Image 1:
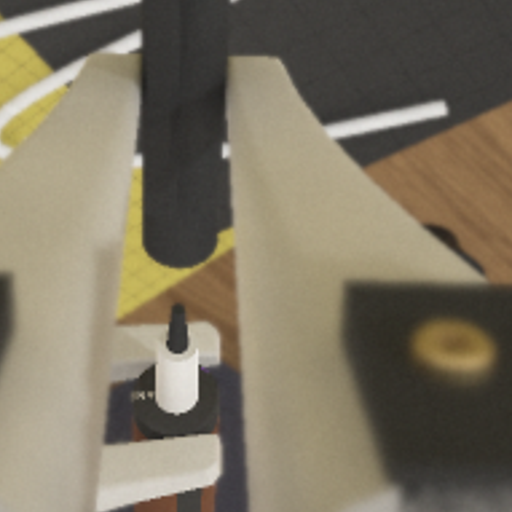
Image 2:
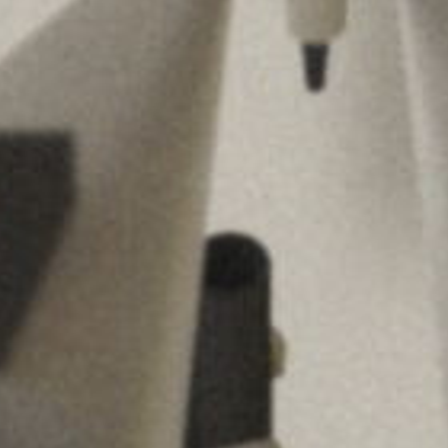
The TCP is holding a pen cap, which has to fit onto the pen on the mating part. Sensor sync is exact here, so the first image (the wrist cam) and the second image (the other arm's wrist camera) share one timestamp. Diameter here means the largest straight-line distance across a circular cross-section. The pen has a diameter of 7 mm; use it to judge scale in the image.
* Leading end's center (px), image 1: (179, 240)
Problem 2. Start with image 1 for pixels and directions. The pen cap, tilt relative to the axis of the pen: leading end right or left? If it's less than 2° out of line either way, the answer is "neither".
neither
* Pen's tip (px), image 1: (178, 308)
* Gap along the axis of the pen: 26.3 mm
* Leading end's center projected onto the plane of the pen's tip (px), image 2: (220, 85)
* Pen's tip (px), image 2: (315, 86)
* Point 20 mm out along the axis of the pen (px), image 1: (180, 215)
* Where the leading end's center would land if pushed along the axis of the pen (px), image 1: (177, 365)
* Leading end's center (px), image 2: (228, 263)
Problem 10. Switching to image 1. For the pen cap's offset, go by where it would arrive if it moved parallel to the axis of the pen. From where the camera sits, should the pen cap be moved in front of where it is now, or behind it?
behind
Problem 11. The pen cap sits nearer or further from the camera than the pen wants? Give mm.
Nearer, 9.9 mm.
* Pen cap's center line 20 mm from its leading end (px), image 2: (232, 380)
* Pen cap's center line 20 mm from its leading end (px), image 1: (182, 127)
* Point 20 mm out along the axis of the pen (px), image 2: (315, 223)
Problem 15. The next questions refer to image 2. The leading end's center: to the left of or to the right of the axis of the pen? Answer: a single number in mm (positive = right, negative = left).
-9.9
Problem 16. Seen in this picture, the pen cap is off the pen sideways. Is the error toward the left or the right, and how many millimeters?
Toward the left, 9.9 mm
